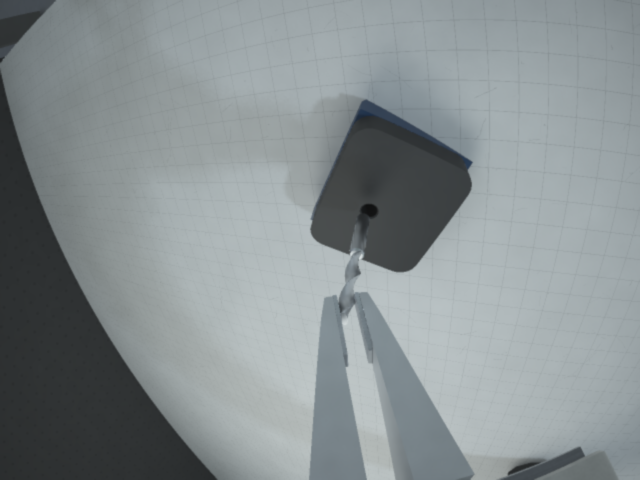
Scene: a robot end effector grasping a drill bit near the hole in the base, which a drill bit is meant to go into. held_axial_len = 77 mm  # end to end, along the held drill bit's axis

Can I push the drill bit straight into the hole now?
Not yet. Swing the drill bit's tail end 3° right and 5° away from the camera, pivoting on its leading end. Shift the drill bit 3.0 mm right and 3.2 mm away from the camera. Then guide it straight in.
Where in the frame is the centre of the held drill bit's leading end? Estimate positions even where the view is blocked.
[363, 218]
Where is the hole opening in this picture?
[369, 211]
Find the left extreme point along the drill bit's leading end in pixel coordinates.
[358, 217]
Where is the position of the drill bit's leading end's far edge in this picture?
[362, 222]
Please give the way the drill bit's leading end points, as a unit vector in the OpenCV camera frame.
[0.20, -0.56, 0.80]
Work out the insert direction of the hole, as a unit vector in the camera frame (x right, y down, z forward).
[0.15, -0.63, 0.76]
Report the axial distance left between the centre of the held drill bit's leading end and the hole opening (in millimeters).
12.1
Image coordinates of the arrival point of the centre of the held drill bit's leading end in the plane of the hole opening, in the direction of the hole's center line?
[364, 206]
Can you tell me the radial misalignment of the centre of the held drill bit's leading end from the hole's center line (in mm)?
4.4
